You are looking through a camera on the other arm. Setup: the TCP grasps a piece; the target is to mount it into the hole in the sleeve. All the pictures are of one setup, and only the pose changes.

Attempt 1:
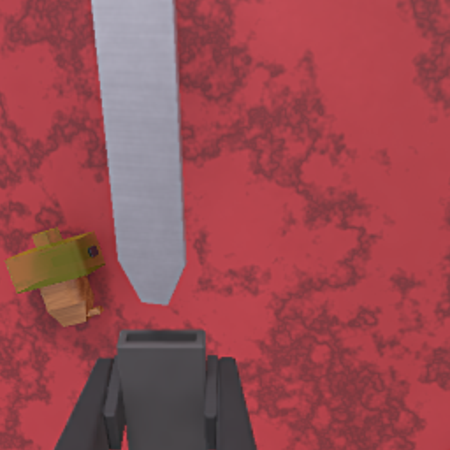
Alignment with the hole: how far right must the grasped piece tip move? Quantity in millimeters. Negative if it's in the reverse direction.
+0.7

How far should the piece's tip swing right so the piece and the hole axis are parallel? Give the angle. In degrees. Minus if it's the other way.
0

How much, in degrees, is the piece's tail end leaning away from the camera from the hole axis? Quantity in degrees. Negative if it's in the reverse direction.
0
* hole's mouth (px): [161, 337]
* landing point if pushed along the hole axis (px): [158, 352]

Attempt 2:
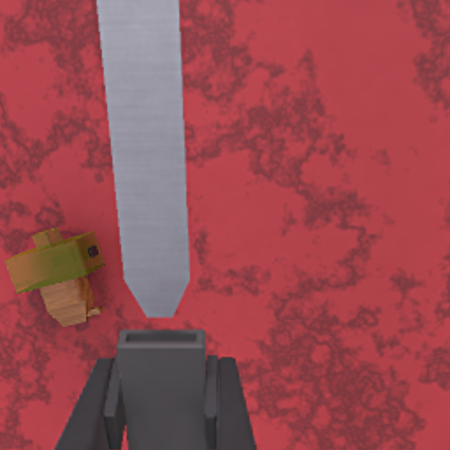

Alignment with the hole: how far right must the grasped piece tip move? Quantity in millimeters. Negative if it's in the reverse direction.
0.0

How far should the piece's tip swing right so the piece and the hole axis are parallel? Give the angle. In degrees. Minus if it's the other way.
0

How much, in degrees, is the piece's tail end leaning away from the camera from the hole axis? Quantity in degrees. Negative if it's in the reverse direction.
0
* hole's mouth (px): [161, 337]
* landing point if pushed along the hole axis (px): [161, 337]

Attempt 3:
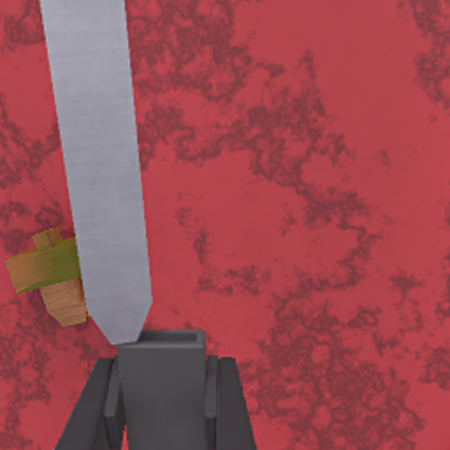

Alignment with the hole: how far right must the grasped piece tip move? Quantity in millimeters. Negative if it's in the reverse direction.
+7.1

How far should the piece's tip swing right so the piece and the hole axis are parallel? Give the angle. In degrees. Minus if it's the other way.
-1

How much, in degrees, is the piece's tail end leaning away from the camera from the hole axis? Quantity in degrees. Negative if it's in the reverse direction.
+1
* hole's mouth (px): [161, 337]
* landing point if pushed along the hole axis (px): [124, 345]

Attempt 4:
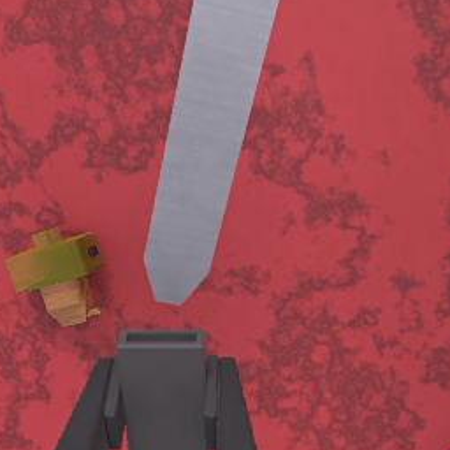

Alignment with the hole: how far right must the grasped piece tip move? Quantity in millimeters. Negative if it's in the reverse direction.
-1.7

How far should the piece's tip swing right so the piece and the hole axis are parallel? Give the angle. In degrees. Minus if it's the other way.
+14

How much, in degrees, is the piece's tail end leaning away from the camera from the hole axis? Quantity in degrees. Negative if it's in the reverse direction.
-2
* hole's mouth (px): [161, 337]
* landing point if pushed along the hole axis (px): [170, 336]

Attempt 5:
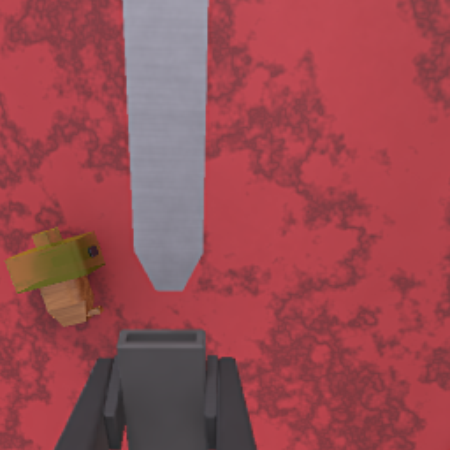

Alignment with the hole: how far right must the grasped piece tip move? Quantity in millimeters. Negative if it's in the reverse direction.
-2.0

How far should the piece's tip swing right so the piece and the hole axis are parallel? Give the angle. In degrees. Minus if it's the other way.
+2

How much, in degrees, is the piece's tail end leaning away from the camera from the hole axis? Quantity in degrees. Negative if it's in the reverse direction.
-3
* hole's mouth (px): [161, 337]
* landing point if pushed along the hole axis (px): [172, 342]

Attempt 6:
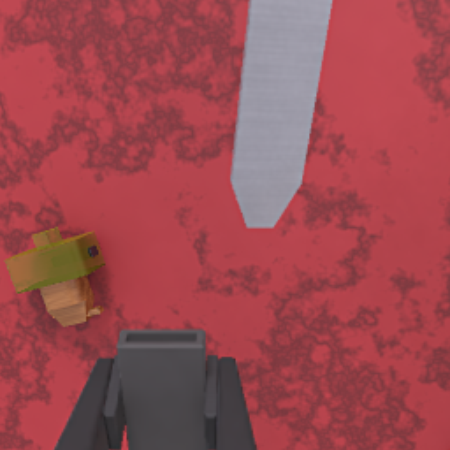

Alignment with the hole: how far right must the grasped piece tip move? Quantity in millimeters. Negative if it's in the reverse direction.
-18.3

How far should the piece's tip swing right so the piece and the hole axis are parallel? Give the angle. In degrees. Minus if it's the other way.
+6

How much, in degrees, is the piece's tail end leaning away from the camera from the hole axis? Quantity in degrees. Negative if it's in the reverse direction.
-2
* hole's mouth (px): [161, 337]
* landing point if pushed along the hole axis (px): [257, 338]
